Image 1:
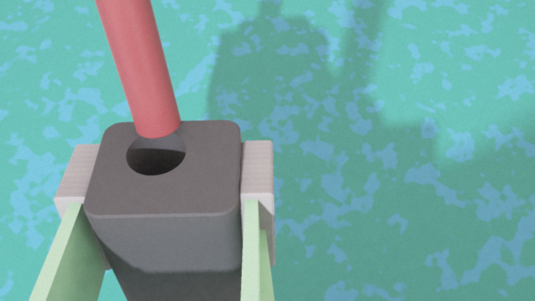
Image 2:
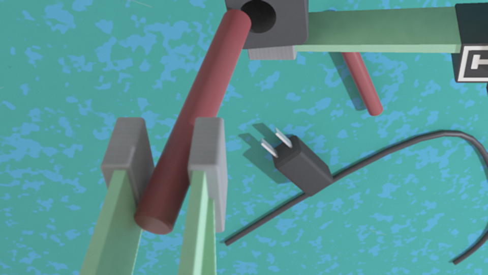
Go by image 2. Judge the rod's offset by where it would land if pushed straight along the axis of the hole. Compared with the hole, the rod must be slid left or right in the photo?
Right
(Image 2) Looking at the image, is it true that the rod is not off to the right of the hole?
Yes
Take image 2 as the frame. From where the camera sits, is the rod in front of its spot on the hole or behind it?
behind
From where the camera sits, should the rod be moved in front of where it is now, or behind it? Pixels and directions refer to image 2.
in front
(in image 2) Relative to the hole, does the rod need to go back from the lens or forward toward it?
Forward toward the lens, 2.3 mm.
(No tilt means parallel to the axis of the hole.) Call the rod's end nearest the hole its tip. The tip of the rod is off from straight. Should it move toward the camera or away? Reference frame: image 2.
away
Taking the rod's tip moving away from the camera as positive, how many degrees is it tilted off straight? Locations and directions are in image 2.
-8°
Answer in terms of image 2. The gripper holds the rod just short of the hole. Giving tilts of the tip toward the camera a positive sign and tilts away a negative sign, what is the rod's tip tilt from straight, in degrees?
+8°
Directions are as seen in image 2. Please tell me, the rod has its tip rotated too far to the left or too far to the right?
Too far to the right.
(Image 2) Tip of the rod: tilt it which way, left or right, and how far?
8° to the left
